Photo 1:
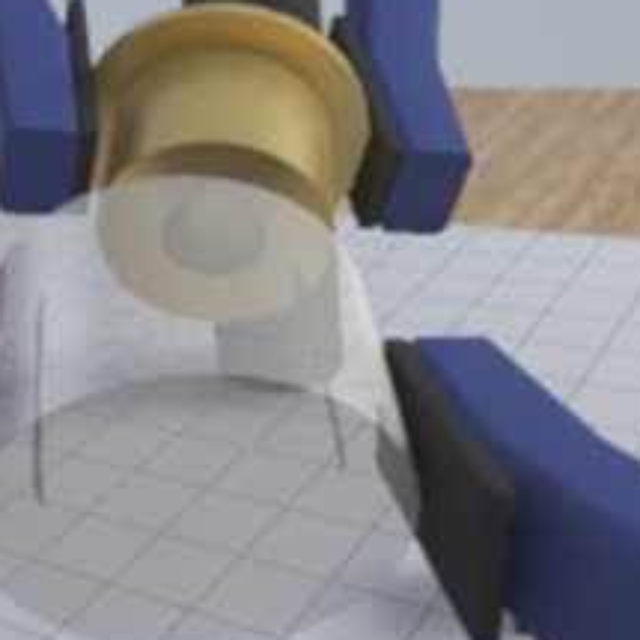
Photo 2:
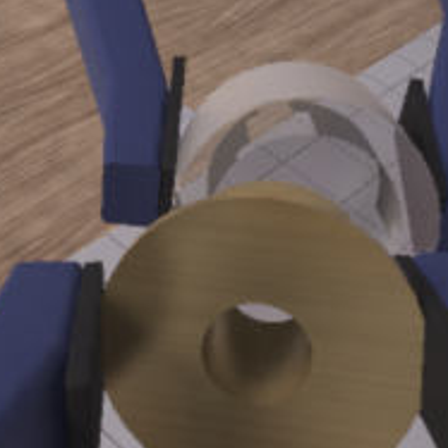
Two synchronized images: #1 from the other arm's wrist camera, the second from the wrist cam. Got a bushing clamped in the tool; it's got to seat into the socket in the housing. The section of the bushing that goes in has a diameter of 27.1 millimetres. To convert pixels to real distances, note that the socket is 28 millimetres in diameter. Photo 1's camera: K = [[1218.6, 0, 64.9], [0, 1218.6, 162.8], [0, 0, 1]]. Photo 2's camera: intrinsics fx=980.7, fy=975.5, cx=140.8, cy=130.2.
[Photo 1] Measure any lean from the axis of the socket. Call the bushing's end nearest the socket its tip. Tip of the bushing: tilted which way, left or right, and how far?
8° to the left

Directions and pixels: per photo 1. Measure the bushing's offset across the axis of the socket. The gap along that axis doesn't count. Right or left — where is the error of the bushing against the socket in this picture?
Right

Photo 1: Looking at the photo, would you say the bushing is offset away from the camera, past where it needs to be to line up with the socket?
Yes
